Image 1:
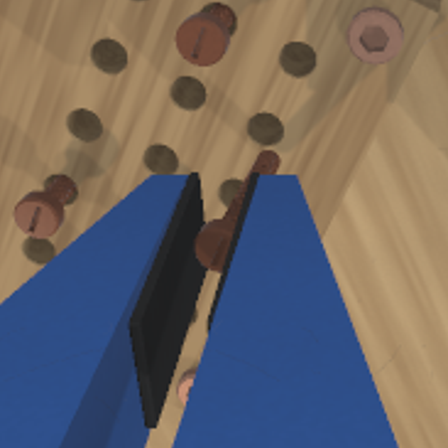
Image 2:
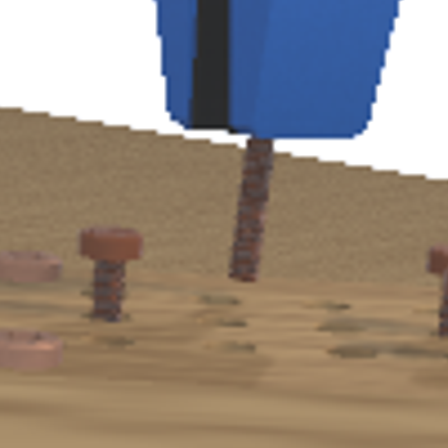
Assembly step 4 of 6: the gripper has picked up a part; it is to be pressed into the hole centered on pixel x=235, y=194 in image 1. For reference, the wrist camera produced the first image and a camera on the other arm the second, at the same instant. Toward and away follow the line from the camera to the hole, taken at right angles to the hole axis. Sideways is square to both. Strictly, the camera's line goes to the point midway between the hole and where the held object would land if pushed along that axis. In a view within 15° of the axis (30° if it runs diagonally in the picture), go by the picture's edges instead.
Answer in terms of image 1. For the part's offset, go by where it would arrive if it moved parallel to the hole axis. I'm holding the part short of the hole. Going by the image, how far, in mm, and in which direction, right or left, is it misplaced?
1.9 mm, right
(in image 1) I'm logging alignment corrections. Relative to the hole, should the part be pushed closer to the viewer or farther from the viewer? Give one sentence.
It should be pushed farther from the viewer.
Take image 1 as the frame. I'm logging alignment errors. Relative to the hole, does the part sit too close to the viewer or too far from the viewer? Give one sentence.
It sits too close to the viewer.
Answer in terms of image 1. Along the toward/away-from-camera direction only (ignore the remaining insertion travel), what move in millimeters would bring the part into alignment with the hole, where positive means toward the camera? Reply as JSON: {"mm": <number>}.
{"mm": -7.7}
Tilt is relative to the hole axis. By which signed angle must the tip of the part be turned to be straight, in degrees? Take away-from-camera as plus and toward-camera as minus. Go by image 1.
+4°
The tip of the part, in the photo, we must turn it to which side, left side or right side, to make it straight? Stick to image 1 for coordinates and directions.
left
